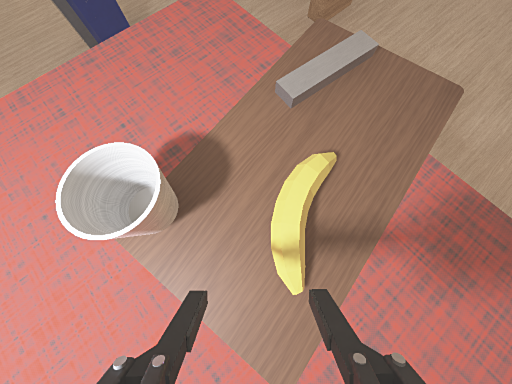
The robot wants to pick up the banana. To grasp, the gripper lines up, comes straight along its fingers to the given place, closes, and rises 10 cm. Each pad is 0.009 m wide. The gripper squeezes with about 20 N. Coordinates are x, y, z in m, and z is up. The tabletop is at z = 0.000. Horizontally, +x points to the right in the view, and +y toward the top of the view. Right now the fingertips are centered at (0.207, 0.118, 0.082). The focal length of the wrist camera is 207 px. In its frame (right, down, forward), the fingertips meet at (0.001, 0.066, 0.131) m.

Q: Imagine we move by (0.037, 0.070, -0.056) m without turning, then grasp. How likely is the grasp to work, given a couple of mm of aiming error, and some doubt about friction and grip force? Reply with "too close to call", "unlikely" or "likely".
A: too close to call
